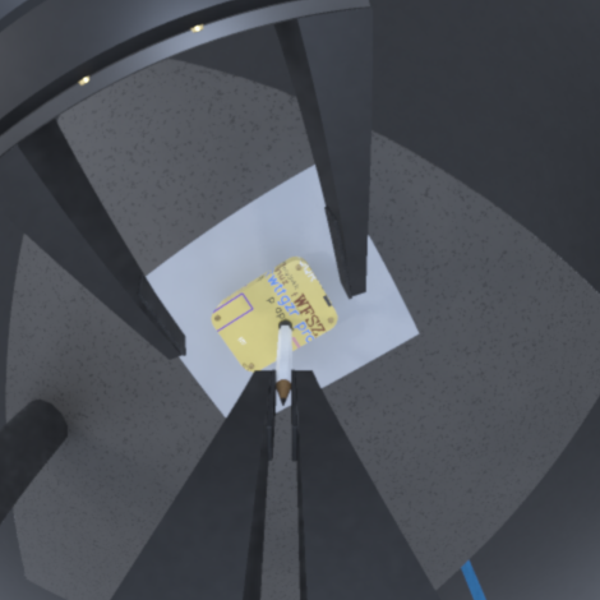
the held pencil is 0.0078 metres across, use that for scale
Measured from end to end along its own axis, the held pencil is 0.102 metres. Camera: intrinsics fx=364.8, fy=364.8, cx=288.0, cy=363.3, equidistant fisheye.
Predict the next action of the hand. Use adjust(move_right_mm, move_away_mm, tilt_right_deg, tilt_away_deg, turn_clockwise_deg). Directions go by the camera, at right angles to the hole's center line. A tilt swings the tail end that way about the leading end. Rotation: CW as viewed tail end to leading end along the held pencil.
adjust(0.0, 0.5, 0, 0, 0)
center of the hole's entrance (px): (285, 326)
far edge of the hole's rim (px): (285, 332)
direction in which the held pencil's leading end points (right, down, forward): [0.00, -0.39, 0.92]

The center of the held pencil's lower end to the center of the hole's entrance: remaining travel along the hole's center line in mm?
Hard to tell at this size: about 0 to 19 mm. A closer look would settle it.
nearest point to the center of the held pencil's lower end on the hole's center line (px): (285, 326)
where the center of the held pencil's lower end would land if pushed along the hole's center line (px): (285, 325)
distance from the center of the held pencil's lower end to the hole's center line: 0.5 mm
